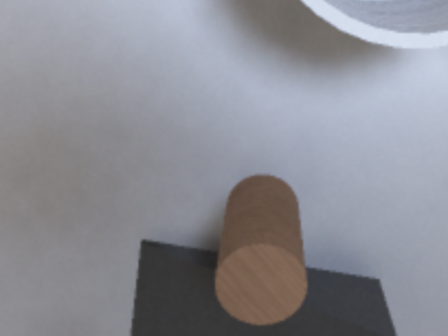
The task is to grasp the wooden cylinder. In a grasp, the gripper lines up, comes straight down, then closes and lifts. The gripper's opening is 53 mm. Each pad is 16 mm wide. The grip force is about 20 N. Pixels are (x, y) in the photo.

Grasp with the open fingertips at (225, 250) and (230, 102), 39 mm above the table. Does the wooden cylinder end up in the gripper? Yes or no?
No
